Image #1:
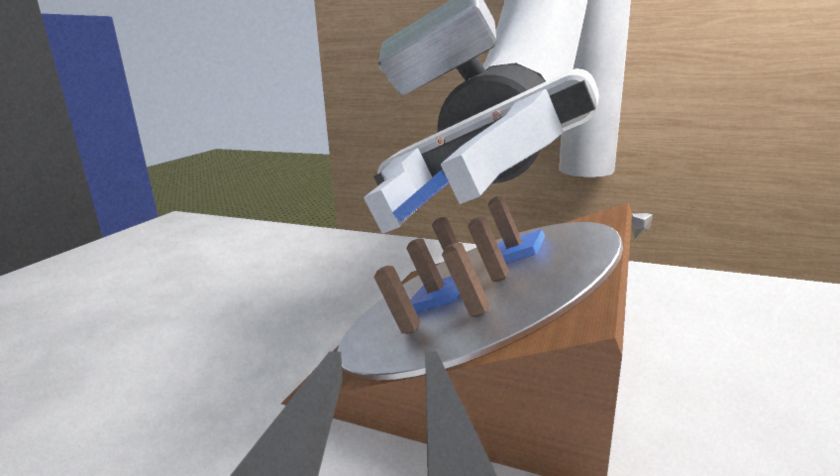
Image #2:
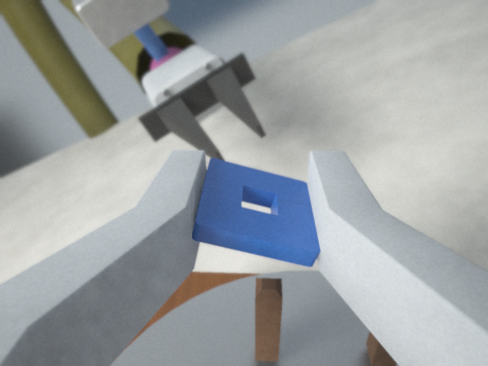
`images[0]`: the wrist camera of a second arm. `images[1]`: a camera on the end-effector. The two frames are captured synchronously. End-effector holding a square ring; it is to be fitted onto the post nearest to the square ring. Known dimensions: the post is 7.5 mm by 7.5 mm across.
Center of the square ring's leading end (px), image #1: [435, 193]
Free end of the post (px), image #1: [450, 245]
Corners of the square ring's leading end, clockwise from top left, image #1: [398, 223], [448, 181], [469, 165], [423, 203]
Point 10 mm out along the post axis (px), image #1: [440, 224]
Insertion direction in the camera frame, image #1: [0.42, 0.89, 0.17]
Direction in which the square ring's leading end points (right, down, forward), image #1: [0.63, 0.77, 0.03]
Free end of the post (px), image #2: [268, 284]
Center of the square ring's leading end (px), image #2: [254, 215]
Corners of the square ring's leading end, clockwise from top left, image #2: [206, 171], [301, 195], [313, 269], [190, 240]
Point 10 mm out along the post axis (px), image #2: [269, 258]
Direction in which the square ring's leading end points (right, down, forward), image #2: [-0.27, 0.80, 0.54]
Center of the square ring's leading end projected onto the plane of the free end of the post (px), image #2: [253, 279]
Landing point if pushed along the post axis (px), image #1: [457, 243]

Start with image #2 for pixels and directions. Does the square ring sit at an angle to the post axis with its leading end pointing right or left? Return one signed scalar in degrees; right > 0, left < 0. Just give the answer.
-16

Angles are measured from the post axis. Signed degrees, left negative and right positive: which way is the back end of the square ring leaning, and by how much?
+16°

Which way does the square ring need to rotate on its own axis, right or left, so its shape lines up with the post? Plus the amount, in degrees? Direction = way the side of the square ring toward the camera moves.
Left, 1 deg

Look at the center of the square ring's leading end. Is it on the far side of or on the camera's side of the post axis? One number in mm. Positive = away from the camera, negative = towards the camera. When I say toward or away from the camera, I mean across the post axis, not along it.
1.7

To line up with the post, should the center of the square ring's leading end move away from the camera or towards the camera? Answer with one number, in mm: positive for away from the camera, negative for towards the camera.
-1.7

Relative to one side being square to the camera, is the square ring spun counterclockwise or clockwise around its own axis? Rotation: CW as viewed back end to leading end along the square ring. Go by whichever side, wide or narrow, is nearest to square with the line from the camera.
Counterclockwise

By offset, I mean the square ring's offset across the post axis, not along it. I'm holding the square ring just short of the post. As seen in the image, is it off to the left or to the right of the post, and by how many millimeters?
To the left, 4.3 mm

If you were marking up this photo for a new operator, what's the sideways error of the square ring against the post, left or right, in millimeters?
Left, 4.3 mm

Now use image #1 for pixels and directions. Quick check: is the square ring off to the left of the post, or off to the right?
It's off to the right.

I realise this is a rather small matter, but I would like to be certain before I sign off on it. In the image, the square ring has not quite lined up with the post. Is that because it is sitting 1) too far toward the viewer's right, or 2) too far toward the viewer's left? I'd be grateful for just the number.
1
